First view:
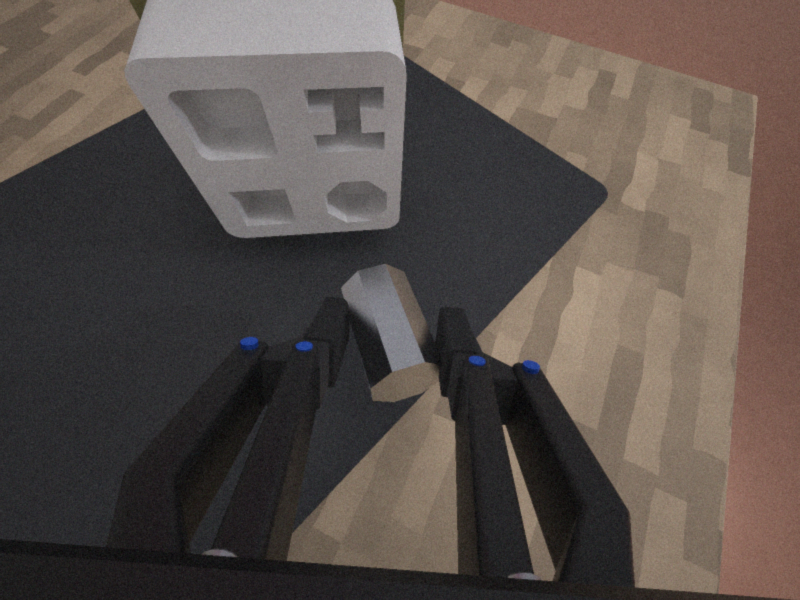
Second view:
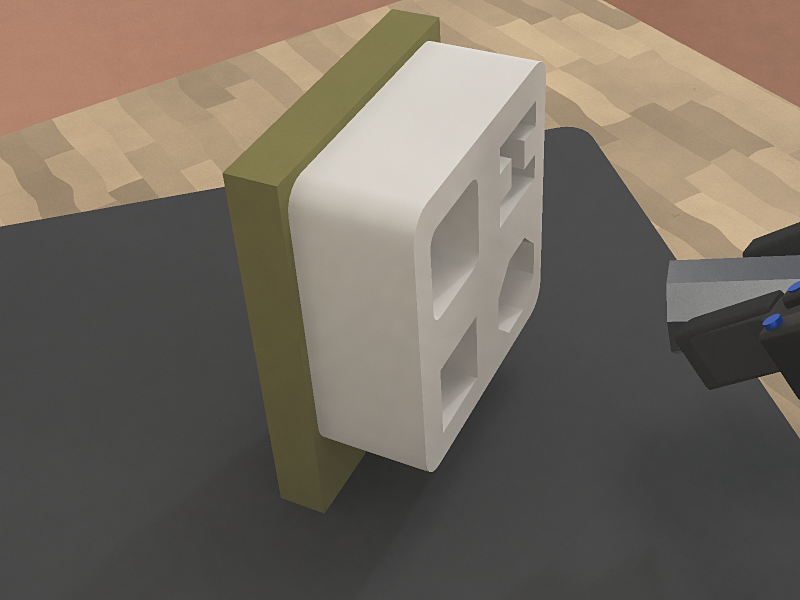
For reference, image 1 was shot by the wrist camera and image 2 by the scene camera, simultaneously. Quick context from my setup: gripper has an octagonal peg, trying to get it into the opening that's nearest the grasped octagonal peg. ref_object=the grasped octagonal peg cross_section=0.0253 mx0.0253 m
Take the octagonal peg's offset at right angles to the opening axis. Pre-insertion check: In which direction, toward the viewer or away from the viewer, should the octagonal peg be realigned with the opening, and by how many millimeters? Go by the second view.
Toward the viewer, 1.7 mm
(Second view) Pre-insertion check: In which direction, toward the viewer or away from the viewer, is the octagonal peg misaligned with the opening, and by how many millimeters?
Away from the viewer, 1.7 mm
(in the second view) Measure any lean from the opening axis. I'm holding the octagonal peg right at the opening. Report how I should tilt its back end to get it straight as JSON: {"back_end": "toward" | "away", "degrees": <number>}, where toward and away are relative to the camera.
{"back_end": "toward", "degrees": 2}
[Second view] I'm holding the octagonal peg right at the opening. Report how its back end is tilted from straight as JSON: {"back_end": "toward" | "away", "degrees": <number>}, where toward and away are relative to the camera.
{"back_end": "away", "degrees": 2}
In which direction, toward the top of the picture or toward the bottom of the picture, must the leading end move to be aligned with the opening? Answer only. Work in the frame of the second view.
Down
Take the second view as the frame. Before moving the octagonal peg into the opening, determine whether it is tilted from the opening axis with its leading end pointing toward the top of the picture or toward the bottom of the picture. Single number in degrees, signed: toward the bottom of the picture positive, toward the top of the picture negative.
16
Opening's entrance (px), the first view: (356, 203)
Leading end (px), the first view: (373, 288)
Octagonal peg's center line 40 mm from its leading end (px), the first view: (406, 377)
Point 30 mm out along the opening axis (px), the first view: (360, 259)
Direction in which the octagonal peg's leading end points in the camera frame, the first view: [-0.31, -0.77, 0.56]
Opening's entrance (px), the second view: (516, 285)
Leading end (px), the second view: (672, 307)
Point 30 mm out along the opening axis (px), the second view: (614, 311)
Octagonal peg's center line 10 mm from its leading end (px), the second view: (709, 306)
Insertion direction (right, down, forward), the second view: [-0.89, -0.25, 0.37]
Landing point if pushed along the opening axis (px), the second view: (522, 269)
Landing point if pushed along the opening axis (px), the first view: (366, 198)
